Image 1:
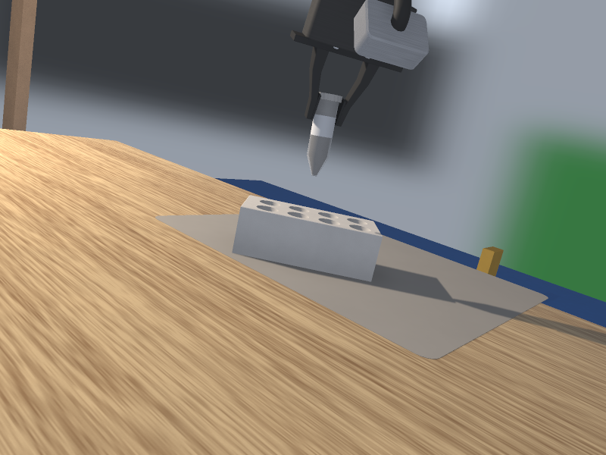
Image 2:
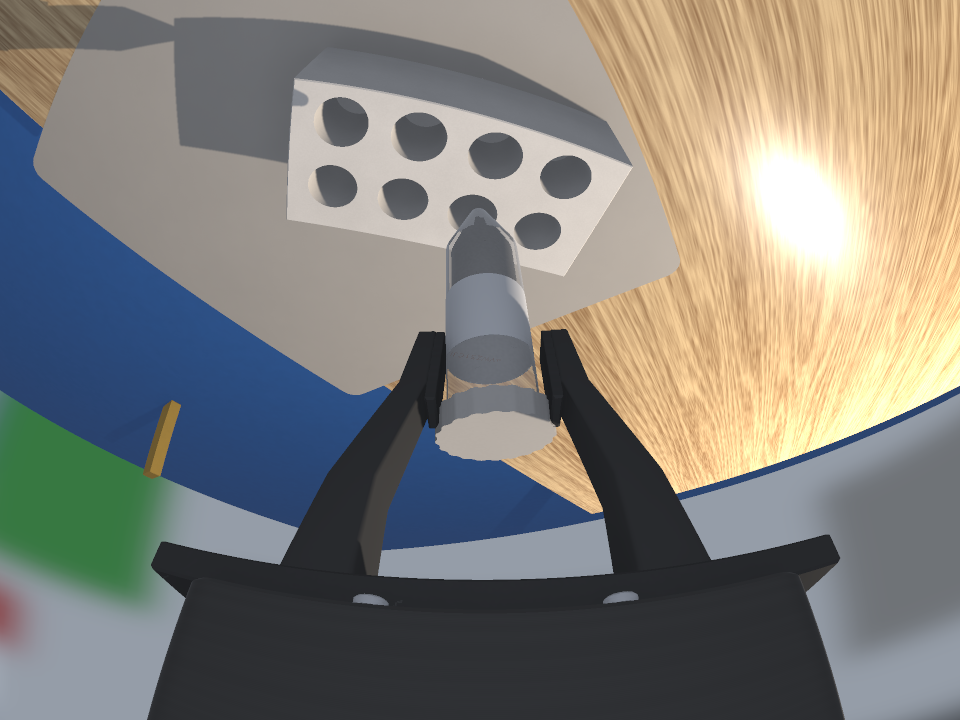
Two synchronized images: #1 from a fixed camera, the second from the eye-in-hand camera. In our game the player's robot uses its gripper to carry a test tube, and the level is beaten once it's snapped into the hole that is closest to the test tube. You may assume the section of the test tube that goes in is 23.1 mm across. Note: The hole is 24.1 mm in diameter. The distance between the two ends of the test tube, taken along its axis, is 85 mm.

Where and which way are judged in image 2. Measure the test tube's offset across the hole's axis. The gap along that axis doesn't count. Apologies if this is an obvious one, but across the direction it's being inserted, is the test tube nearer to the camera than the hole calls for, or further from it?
nearer
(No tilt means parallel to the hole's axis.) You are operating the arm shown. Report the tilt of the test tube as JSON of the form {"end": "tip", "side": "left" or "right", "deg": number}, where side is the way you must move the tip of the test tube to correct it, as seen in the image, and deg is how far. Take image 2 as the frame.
{"end": "tip", "side": "right", "deg": 2}
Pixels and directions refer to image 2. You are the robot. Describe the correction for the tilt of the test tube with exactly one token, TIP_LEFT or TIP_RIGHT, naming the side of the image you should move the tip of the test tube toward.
TIP_RIGHT
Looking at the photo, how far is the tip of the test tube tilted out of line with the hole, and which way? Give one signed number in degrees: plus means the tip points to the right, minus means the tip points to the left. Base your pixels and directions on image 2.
-2°
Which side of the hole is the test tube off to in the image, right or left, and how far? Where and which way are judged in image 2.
Left, 8.0 mm
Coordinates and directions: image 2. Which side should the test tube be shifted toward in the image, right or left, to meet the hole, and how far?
Right, 8.0 mm
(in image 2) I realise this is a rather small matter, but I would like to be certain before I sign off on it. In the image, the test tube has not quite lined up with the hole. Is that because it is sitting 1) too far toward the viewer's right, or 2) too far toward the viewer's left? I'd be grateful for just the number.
2
